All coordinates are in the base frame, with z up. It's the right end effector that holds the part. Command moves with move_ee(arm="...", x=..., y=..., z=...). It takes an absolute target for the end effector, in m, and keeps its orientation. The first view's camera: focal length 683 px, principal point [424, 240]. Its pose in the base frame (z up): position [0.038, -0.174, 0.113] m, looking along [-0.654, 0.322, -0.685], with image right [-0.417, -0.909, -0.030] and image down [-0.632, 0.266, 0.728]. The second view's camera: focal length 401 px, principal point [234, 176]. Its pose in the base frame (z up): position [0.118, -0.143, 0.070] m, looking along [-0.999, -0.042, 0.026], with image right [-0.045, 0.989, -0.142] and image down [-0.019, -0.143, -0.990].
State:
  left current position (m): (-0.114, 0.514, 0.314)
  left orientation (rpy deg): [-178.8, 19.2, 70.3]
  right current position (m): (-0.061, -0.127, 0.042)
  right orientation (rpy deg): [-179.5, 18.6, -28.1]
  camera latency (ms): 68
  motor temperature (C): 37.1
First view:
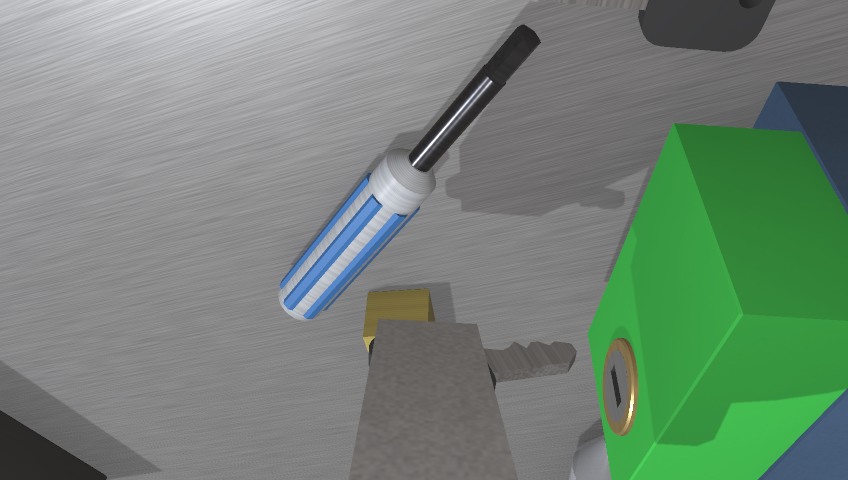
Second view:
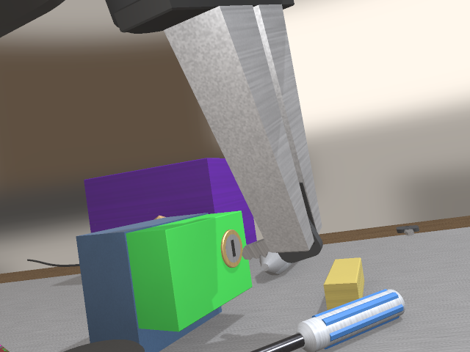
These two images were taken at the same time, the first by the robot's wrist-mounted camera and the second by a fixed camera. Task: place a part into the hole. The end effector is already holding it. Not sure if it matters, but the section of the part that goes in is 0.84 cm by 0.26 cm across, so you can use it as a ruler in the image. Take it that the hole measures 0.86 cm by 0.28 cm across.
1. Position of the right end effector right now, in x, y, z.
(-0.061, -0.127, 0.042)
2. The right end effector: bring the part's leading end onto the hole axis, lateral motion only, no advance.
move_ee(arm="right", x=-0.067, y=-0.124, z=0.045)
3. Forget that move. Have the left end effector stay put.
move_ee(arm="left", x=-0.114, y=0.514, z=0.314)
